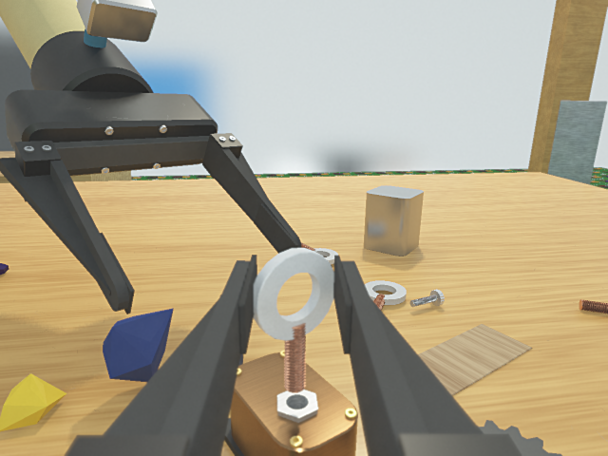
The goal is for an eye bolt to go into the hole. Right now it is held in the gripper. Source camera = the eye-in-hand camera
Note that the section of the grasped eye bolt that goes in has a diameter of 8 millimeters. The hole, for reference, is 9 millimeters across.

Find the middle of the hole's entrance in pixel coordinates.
(297, 401)
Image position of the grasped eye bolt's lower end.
(294, 387)
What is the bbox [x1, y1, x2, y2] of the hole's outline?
[285, 394, 308, 409]
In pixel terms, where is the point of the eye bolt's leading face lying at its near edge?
(294, 393)
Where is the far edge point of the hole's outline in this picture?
(297, 394)
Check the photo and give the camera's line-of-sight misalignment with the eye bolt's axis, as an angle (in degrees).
52°
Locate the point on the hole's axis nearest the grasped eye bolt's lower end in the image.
(297, 382)
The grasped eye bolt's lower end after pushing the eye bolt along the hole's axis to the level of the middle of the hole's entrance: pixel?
(294, 406)
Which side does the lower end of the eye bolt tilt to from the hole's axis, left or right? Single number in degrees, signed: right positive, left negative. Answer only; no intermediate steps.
0
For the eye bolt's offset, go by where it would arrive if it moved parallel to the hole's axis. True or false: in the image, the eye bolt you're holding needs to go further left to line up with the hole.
False
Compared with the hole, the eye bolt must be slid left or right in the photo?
Right
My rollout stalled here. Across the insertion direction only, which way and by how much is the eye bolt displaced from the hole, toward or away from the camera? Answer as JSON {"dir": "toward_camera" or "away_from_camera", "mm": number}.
{"dir": "toward_camera", "mm": 2.6}
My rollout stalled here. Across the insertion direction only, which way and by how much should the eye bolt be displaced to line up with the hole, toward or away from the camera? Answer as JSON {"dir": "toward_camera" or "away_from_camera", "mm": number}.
{"dir": "away_from_camera", "mm": 2.6}
